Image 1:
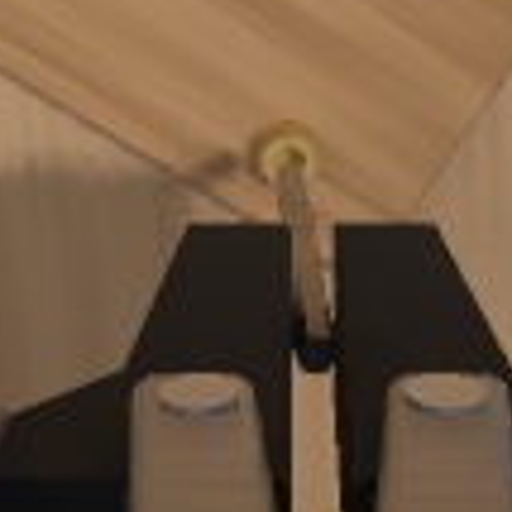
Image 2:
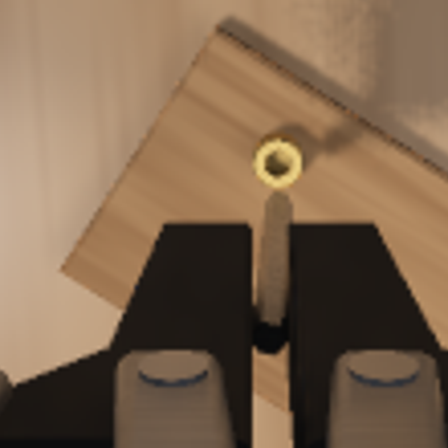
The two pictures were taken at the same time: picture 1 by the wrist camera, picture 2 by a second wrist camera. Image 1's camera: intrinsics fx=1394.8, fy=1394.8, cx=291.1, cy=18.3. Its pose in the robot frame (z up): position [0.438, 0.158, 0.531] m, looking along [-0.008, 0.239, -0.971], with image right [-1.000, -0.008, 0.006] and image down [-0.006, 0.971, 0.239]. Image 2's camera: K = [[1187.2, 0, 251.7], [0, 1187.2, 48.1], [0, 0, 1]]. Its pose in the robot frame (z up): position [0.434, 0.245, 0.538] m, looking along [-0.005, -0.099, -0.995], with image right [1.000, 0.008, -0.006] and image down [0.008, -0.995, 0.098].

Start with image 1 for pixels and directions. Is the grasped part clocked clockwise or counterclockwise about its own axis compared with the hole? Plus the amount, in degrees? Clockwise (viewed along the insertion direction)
Hard to tell from this view: probably between 5° clockwise and 33° counterclockwise. I'd look again from closer, or from another side.

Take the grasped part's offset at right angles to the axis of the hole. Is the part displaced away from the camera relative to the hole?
No

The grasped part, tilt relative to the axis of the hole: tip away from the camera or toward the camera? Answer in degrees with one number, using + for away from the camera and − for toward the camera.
3

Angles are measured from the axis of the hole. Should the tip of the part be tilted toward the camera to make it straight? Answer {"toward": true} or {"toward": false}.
{"toward": true}
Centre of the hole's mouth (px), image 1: [289, 162]
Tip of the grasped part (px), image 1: [290, 176]
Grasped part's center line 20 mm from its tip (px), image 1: [299, 242]
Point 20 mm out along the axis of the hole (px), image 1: [290, 229]
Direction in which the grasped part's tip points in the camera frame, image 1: [-0.04, -0.19, 0.98]
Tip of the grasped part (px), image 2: [279, 202]
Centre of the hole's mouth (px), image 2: [278, 164]
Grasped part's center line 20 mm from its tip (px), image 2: [275, 252]
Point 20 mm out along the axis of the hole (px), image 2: [280, 196]
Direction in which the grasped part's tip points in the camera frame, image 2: [0.04, -0.14, 0.99]
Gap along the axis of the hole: 12 mm
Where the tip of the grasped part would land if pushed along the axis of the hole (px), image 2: [277, 183]
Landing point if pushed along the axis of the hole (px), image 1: [290, 141]
